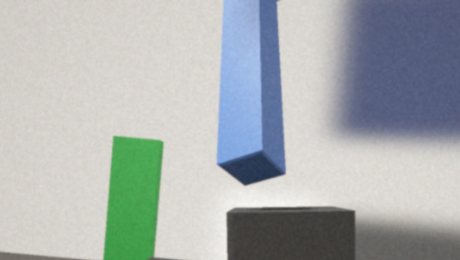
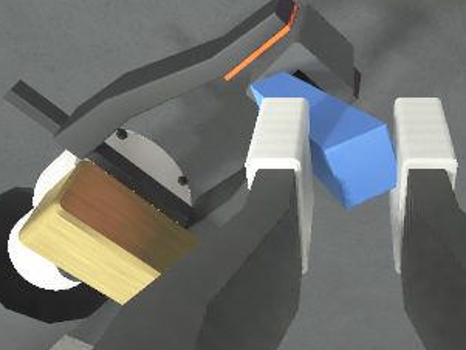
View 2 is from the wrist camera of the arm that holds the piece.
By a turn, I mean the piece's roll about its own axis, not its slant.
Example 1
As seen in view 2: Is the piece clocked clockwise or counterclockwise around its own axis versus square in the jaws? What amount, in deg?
19.1° counterclockwise
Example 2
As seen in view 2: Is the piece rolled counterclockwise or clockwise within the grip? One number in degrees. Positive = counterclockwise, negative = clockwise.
19.1
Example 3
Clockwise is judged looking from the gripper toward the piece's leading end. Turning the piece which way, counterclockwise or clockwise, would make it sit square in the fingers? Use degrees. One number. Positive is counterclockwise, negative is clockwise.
-19.1
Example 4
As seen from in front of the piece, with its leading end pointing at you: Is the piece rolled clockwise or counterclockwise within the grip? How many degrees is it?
19.1° clockwise
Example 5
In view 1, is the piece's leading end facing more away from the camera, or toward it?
Toward
